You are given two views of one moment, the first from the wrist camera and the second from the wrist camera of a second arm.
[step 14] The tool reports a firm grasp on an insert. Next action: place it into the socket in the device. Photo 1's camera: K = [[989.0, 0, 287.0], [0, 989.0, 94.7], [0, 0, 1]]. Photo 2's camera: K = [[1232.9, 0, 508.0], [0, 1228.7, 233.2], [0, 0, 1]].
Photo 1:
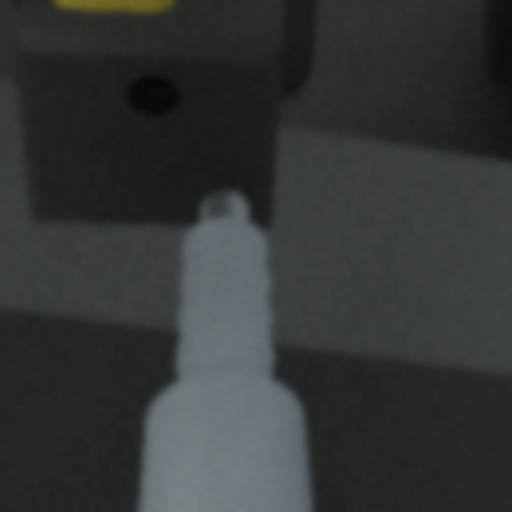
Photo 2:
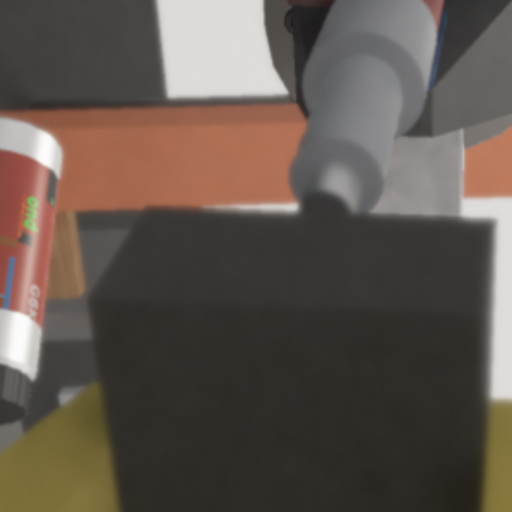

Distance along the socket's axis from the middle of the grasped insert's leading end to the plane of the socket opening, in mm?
9 mm
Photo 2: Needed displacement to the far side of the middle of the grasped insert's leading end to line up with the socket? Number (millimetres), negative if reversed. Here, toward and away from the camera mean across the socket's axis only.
+6
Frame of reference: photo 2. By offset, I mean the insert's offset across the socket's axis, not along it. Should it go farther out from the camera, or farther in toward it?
Farther out from the camera, 6 mm.
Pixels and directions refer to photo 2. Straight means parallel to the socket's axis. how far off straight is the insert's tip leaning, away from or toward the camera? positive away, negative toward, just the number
+2°
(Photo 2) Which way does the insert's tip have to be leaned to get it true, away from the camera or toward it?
Toward
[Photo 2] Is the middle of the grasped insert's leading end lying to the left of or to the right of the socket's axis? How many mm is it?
left, 10 mm
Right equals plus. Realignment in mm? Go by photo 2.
10 mm
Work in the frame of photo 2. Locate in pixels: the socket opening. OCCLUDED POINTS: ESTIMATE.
[407, 354]
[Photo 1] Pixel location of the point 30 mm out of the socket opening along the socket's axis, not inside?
[120, 295]
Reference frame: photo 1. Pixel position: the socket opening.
[152, 98]
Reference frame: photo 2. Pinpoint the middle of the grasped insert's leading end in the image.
[325, 214]
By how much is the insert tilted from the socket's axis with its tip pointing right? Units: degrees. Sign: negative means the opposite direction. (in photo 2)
+1
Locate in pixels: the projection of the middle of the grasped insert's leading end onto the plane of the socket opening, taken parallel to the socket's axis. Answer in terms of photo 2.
[308, 264]
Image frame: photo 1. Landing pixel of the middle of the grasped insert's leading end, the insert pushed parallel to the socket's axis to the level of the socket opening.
[226, 158]
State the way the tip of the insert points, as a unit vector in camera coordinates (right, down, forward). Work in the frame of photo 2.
[-0.02, 0.49, -0.87]
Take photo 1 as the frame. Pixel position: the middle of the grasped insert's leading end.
[224, 208]
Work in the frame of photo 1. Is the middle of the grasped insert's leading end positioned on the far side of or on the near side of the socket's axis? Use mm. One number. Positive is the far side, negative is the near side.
+7
